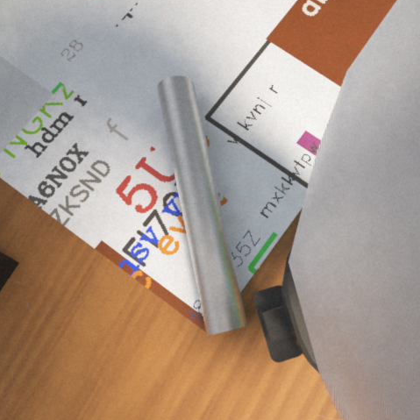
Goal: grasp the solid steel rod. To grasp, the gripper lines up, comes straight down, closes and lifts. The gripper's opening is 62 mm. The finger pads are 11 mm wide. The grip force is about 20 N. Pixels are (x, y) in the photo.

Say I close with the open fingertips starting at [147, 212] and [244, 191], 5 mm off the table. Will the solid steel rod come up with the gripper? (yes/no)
yes
